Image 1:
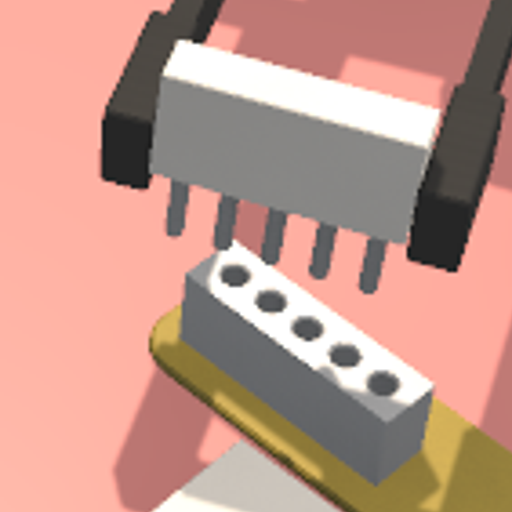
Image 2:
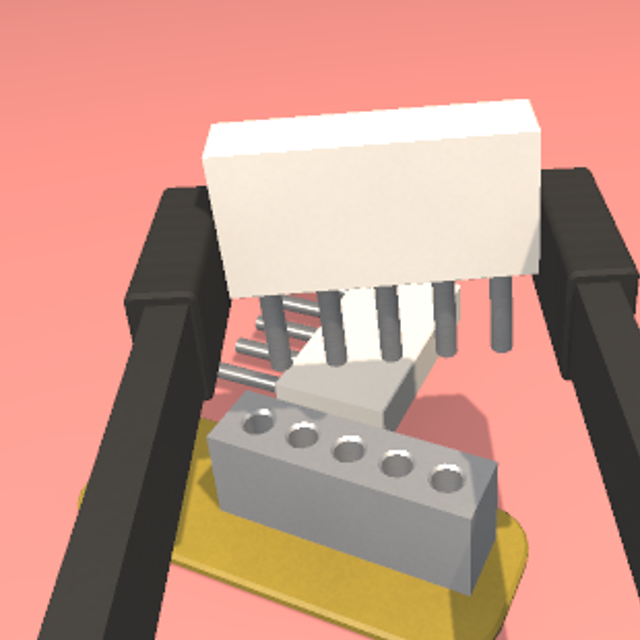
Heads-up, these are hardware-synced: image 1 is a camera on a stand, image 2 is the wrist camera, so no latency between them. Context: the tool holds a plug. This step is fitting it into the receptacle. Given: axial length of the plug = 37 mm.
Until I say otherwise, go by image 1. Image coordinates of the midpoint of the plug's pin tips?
(269, 258)
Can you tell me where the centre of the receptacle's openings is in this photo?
(307, 327)
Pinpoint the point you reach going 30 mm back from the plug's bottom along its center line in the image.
(294, 124)
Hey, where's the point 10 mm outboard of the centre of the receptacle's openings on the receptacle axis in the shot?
(313, 287)
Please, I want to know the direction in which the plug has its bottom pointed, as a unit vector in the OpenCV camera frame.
[0.00, 0.72, 0.69]
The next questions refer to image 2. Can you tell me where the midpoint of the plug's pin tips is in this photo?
(391, 355)
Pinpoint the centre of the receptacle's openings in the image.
(348, 449)
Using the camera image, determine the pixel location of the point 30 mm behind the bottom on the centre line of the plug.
(375, 175)
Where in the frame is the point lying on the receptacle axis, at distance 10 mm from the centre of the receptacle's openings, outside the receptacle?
(344, 399)
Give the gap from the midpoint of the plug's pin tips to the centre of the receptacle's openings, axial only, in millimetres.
16.0 mm
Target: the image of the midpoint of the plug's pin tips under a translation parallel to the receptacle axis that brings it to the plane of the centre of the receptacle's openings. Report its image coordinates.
(396, 436)
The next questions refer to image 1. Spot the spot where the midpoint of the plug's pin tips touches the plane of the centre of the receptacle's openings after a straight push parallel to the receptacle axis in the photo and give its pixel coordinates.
(261, 324)
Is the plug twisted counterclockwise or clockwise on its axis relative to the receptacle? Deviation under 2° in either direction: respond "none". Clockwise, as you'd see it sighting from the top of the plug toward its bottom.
counterclockwise
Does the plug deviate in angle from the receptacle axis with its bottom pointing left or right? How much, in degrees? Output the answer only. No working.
left, 2°
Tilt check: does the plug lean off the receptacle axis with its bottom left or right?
left
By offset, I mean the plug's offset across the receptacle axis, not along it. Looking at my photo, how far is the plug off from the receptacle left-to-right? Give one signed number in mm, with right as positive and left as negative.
-7.5 mm
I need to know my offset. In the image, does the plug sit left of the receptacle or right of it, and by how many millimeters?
Left of it, 7.5 mm
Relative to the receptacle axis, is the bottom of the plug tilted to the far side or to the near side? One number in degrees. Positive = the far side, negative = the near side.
-1
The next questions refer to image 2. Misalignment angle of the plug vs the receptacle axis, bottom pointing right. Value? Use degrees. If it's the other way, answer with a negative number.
+2
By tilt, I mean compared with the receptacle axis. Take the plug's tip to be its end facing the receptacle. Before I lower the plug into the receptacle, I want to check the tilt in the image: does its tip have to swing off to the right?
No
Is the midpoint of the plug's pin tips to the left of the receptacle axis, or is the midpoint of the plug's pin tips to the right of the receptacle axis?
right
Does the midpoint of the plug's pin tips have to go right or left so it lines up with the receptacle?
left
